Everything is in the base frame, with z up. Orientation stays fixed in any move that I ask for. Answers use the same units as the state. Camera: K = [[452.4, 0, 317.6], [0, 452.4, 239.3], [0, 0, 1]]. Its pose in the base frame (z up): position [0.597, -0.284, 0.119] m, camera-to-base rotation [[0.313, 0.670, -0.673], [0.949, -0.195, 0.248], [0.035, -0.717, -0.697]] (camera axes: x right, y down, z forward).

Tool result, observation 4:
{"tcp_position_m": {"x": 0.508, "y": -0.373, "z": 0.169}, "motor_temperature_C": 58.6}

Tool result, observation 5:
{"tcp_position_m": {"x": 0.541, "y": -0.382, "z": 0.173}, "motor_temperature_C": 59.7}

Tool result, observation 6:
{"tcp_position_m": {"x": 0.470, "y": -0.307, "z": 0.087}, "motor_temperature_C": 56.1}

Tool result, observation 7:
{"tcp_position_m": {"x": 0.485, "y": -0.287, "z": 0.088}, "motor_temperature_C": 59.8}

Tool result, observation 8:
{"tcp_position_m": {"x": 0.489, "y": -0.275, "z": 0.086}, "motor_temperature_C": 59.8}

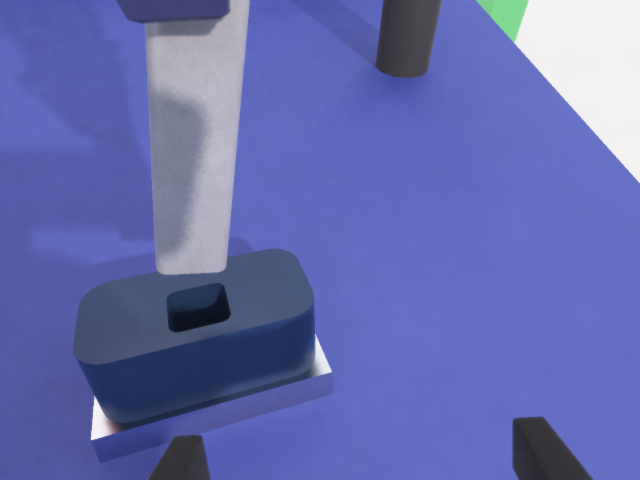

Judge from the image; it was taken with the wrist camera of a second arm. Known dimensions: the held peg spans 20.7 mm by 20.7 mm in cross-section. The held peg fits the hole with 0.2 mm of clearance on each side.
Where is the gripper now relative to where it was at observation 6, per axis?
{"x": 0.019, "y": 0.032, "z": -0.001}

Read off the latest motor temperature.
59.8 C

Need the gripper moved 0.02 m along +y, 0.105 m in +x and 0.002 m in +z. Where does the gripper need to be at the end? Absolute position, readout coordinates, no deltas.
{"x": 0.594, "y": -0.255, "z": 0.088}
